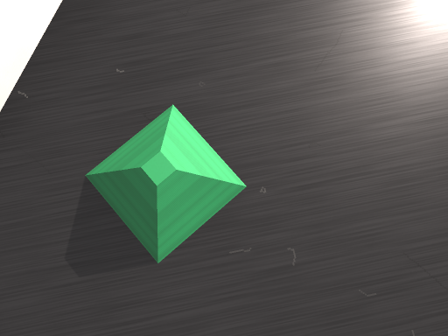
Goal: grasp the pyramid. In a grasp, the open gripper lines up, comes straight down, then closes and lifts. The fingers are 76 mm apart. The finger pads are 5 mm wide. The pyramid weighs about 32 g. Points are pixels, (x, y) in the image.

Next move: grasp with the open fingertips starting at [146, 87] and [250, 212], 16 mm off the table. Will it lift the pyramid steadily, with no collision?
No.
